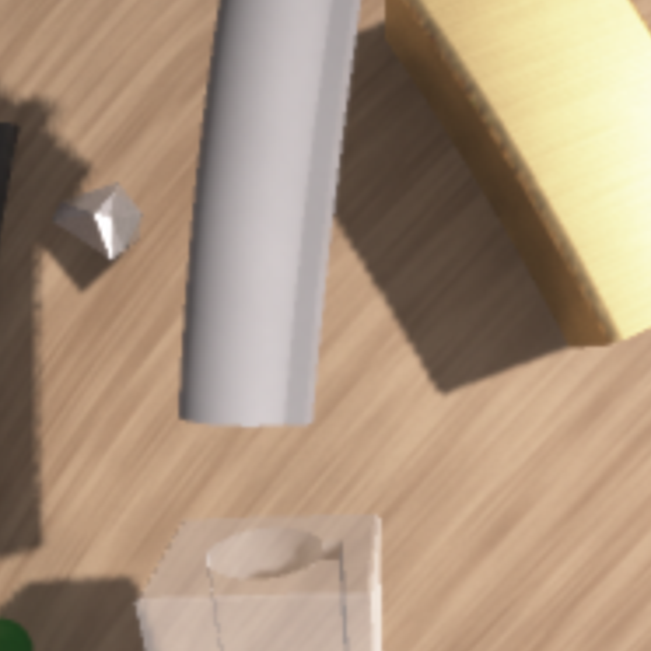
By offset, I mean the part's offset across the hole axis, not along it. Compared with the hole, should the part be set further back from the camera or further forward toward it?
Further back
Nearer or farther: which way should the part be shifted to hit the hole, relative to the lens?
Farther
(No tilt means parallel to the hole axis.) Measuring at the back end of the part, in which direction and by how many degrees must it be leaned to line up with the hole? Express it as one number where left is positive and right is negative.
+8.5°
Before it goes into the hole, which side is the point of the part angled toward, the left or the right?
It's angled toward the left.
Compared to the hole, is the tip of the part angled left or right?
Left.
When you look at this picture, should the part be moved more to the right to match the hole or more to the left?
right
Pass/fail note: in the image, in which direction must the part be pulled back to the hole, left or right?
Right
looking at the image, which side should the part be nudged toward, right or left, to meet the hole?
right
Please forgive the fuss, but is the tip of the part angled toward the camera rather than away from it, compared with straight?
Yes
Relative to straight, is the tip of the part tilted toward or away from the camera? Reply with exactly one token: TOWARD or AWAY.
TOWARD
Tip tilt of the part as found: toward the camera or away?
As found, the tip is tilted 8.4° toward the camera.
